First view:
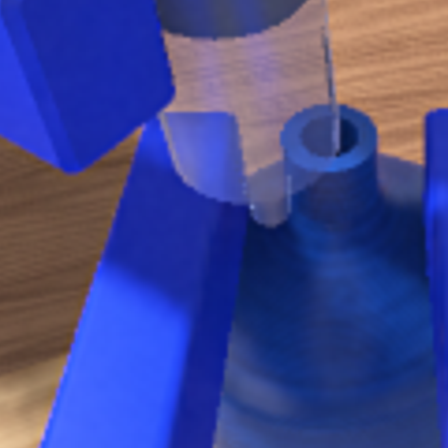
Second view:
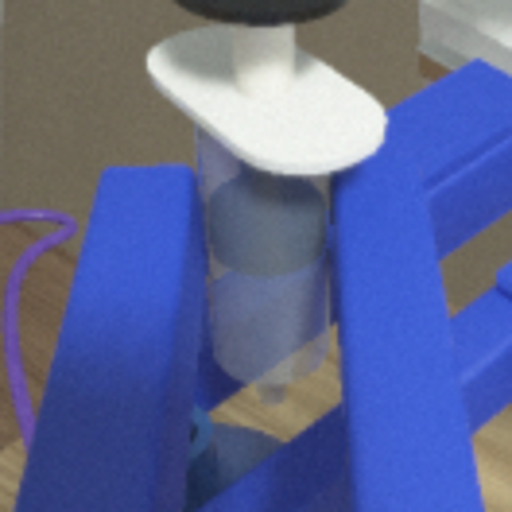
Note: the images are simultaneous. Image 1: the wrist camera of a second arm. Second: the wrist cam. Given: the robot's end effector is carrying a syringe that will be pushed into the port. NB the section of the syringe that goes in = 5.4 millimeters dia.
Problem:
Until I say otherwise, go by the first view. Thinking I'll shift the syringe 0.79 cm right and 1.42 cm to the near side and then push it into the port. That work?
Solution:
Not yet. That move goes the wrong way. Move the syringe 0.79 cm right and 1.42 cm to the far side. Then push it straight in.
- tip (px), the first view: (271, 211)
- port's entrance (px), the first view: (329, 136)
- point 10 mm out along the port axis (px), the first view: (324, 78)
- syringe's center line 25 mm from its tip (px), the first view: (238, 47)
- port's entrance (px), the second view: (172, 433)
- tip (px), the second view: (273, 395)
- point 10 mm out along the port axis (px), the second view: (163, 390)
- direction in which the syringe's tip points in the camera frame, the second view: [-0.09, 0.78, 0.62]
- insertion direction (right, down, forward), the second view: [-0.06, 0.78, 0.63]
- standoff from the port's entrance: 0.29 cm
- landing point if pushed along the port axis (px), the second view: (274, 407)
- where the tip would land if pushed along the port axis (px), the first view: (274, 227)
